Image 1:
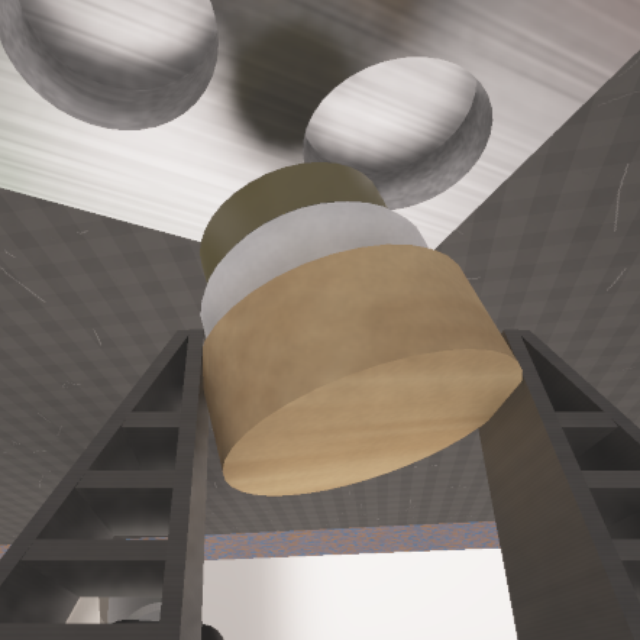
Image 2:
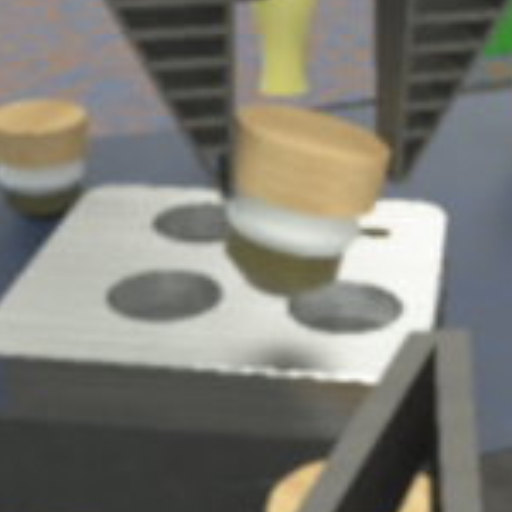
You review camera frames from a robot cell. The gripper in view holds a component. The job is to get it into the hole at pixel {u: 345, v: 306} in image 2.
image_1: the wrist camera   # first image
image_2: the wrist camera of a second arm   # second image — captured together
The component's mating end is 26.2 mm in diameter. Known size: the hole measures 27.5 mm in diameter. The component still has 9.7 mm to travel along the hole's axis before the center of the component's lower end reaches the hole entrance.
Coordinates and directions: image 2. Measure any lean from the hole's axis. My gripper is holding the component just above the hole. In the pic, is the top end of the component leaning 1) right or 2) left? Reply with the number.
1

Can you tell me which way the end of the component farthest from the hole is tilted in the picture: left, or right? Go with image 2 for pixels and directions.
Right

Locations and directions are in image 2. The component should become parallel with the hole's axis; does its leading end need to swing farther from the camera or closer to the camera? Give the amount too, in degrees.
farther, 4 degrees

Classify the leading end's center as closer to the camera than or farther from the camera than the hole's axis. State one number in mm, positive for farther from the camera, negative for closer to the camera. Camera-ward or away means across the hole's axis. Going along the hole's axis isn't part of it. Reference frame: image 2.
-7.8
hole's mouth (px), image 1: (394, 144)
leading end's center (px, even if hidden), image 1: (280, 209)
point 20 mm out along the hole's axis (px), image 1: (417, 245)
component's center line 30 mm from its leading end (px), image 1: (352, 388)
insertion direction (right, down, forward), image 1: [0.00, -0.83, 0.56]
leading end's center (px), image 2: (275, 284)
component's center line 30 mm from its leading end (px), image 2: (307, 158)
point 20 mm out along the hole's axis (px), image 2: (346, 227)
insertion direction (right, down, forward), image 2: [-0.02, 0.89, 0.46]
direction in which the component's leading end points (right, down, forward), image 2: [-0.26, 0.89, 0.38]
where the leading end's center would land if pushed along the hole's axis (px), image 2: (276, 322)
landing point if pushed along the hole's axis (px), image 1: (278, 164)
